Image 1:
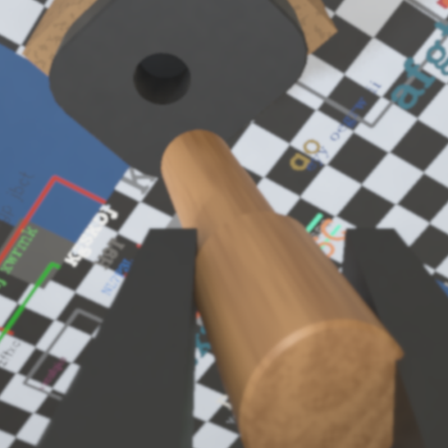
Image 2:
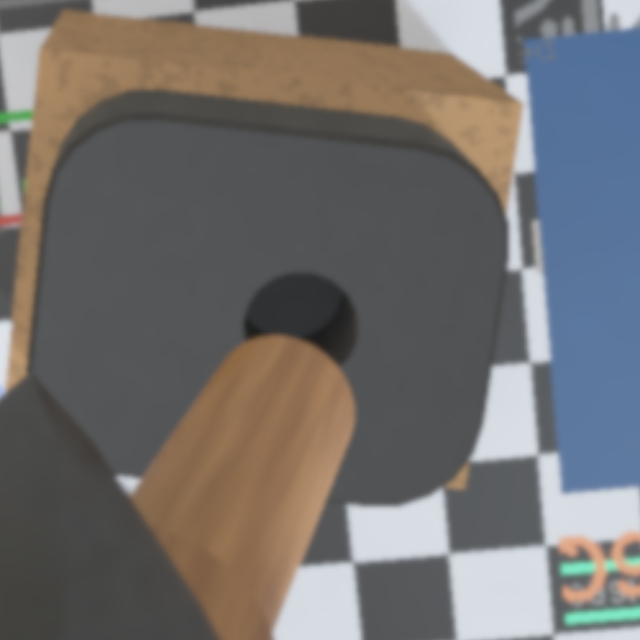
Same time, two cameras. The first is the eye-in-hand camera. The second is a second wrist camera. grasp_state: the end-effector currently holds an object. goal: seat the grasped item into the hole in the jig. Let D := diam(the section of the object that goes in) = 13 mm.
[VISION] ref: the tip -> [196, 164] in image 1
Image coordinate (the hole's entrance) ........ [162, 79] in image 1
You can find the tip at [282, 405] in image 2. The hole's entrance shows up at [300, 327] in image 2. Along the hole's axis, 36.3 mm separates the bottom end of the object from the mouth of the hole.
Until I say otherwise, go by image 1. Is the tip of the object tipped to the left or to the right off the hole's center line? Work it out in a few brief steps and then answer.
Tip at [196, 164]
50 mm back along its center line: [281, 319]
If it were straight, that would be at [197, 412]
The difference has a component of 76.7 px to the right
At about 8.87 px/mm, that's 76.7 / 8.87 = 8.6 mm
Its tail end leans asin(8.6 / 50) = 10° that way, so its tip points to the left
=> left

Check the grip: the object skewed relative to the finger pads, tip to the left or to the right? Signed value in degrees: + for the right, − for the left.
-13

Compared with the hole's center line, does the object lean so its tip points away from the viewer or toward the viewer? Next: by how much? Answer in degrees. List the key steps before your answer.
Tip at [196, 164]
50 mm back along its center line: [281, 319]
If it were straight, that would be at [197, 412]
The difference has a component of 78.6 px toward the viewer
At about 6.71 px/mm, that's 78.6 / 6.71 = 11.7 mm
Its tail end leans asin(11.7 / 50) = 14° that way, so its tip points away from the viewer
=> away, 14°

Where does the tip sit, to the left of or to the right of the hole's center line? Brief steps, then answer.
Tip at [196, 164], hole at [162, 79]
Gap along the axis ≈ 36.3 mm
Pushed straight in, it lands at [196, 77]
Its miss has a component of 34.2 px to the right
Scale that way ≈ 4.29 px/mm
Offset = 34.2 / 4.29 = 8.0 mm
=> right

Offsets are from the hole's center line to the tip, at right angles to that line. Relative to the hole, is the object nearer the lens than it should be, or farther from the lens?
Nearer

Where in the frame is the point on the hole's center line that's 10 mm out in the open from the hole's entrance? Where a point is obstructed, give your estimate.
[160, 99]

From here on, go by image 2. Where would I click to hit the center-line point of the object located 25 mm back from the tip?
[211, 536]

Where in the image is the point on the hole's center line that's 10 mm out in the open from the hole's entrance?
[310, 359]

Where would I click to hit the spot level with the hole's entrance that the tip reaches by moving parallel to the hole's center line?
[254, 278]

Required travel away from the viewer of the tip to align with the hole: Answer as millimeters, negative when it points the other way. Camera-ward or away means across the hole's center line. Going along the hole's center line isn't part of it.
+7.1

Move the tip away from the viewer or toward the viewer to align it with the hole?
away

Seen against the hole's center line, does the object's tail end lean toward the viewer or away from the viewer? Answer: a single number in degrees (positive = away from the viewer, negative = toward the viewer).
-4

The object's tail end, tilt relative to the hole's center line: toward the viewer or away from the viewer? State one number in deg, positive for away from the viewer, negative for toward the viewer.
-4
